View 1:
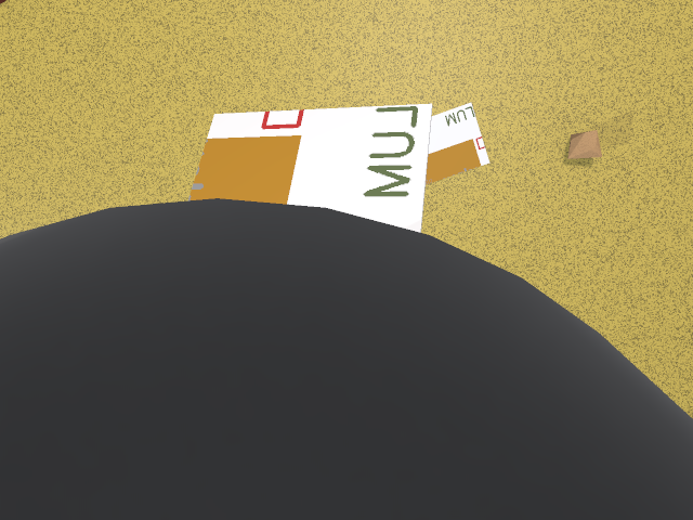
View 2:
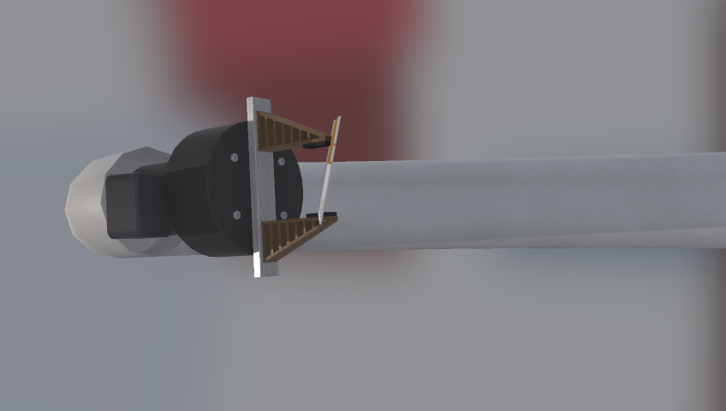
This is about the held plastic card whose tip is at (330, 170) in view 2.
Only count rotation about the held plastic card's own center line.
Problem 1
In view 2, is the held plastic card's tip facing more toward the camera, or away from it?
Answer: toward
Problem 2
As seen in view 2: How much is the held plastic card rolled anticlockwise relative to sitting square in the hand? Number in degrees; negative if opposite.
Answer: -13
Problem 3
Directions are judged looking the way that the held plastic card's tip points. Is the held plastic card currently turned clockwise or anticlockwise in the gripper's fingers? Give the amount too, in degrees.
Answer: 13 degrees anticlockwise
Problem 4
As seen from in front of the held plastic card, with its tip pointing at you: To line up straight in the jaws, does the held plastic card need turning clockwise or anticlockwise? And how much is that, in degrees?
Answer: 13 degrees anticlockwise
